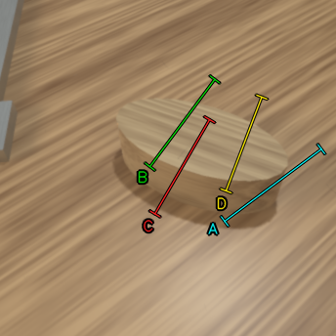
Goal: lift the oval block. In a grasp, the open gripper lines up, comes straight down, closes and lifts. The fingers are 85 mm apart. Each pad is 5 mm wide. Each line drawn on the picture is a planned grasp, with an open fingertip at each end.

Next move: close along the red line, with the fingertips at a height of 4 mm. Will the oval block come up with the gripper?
Yes.
